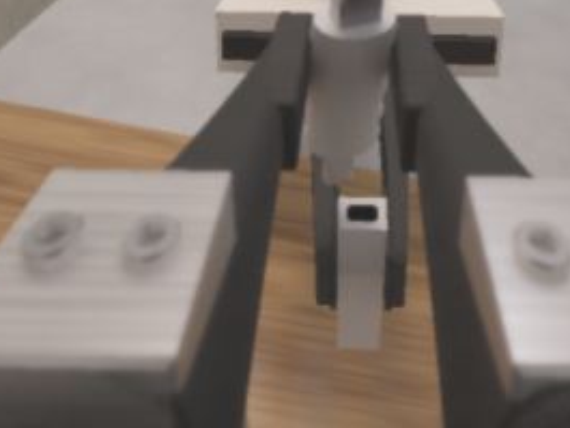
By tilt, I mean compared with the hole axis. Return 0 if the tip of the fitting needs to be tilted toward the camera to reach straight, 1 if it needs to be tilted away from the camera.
0

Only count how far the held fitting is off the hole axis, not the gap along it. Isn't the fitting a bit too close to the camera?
No

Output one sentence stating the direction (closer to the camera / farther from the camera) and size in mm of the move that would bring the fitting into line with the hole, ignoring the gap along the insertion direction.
Move it 1 mm closer to the camera.

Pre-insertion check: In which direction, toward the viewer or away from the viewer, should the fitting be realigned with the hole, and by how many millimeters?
Toward the viewer, 1 mm

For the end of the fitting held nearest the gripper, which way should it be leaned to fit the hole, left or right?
left

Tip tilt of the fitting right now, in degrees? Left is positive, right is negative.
+4°

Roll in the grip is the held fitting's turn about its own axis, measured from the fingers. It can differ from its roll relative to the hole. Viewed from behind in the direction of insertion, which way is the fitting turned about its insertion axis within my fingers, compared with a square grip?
Anticlockwise

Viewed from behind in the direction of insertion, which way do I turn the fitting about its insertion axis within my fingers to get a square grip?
Clockwise

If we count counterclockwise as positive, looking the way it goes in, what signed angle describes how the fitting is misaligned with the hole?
23°

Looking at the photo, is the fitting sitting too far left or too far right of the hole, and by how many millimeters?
Too far left, 7 mm

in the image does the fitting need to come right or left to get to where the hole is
right

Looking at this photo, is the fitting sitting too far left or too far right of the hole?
It's sitting too far left.
